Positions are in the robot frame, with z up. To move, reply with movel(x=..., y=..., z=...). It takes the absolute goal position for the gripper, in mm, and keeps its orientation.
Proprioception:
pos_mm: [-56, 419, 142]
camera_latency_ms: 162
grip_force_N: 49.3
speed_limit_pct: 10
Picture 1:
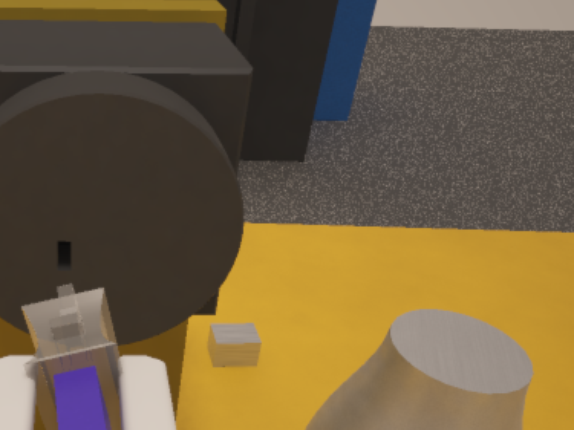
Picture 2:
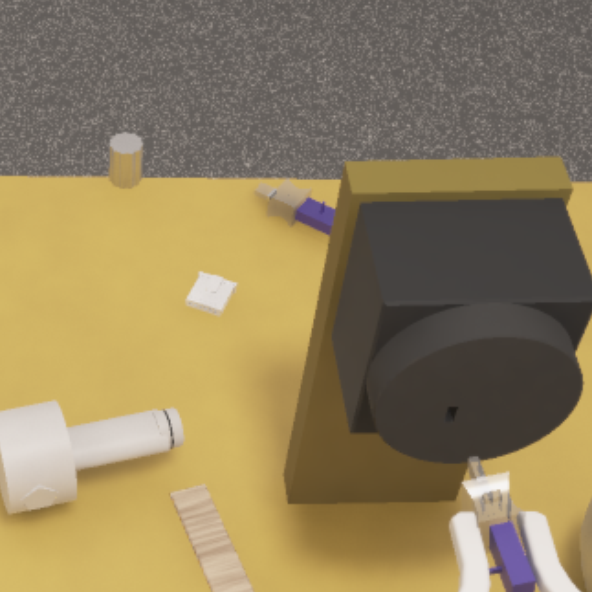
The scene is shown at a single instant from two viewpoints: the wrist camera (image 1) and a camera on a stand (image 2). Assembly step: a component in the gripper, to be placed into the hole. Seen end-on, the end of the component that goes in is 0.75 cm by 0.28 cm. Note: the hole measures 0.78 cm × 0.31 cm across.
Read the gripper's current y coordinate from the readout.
419 mm
